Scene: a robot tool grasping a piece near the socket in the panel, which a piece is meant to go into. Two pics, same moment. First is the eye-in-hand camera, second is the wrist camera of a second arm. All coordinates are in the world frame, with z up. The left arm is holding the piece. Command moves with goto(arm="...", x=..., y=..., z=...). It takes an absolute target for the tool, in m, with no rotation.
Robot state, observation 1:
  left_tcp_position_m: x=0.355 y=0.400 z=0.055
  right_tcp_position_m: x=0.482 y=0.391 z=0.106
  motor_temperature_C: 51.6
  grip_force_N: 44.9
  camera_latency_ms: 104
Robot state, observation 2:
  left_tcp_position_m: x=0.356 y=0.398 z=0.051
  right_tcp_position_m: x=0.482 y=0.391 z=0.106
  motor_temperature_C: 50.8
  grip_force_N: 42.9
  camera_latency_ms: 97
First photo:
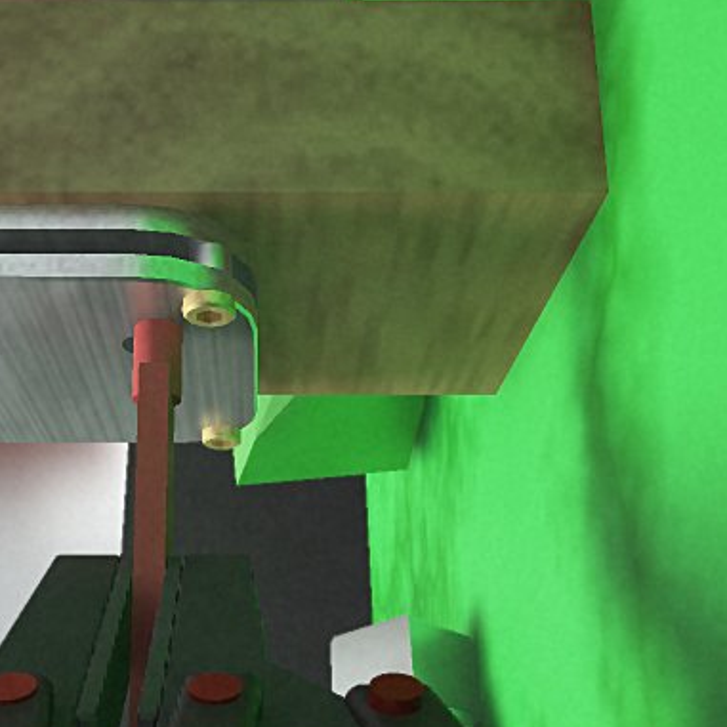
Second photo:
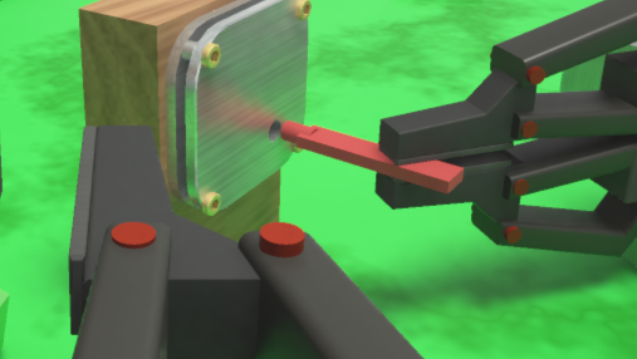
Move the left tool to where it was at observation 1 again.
goto(arm="left", x=0.355, y=0.400, z=0.055)
